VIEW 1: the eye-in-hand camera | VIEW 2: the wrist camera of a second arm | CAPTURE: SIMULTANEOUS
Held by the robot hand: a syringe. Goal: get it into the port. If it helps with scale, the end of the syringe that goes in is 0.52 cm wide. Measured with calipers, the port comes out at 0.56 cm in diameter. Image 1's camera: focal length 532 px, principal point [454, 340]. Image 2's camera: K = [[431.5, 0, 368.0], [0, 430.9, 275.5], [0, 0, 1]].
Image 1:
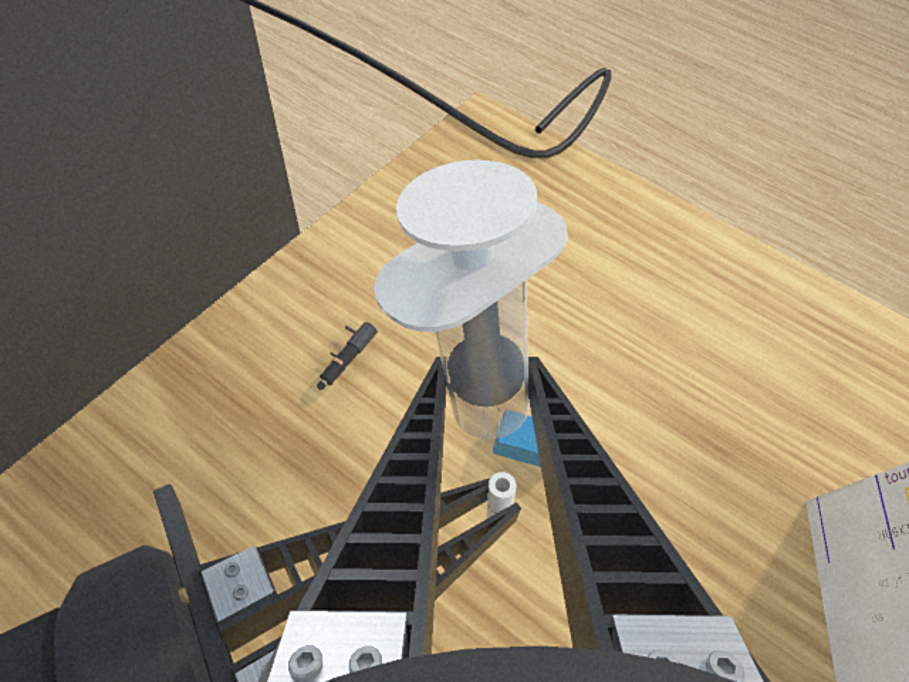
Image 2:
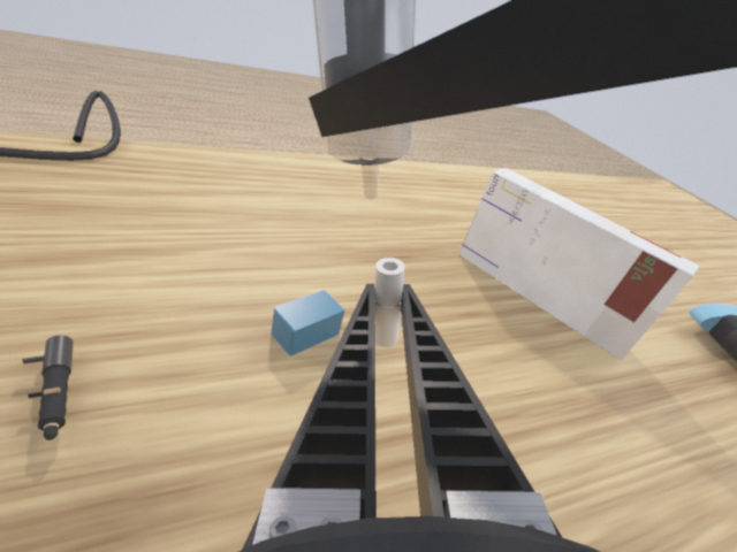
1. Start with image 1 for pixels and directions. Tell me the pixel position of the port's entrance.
[502, 484]
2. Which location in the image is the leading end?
[493, 432]
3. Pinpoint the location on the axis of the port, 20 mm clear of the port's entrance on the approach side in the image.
[505, 458]
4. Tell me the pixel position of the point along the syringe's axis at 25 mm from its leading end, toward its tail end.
[488, 389]
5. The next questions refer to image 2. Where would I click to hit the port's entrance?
[390, 265]
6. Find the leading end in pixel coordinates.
[370, 195]
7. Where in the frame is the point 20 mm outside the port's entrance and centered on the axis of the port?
[393, 214]
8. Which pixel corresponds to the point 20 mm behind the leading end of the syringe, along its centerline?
[368, 133]
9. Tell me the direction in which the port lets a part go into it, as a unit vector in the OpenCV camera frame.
[-0.03, 0.80, 0.60]
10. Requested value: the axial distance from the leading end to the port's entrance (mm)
26
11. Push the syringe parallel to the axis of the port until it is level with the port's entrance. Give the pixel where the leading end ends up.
[368, 265]
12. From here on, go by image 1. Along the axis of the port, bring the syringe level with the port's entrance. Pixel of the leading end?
[490, 468]
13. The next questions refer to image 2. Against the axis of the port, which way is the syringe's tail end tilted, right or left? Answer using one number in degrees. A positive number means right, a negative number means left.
-3
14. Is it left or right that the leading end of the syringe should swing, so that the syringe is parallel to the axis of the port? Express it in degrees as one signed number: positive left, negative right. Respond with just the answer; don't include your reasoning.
3
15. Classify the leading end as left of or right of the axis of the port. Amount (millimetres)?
8 mm left
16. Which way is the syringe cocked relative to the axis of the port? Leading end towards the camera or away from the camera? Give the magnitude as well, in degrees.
5 degrees away
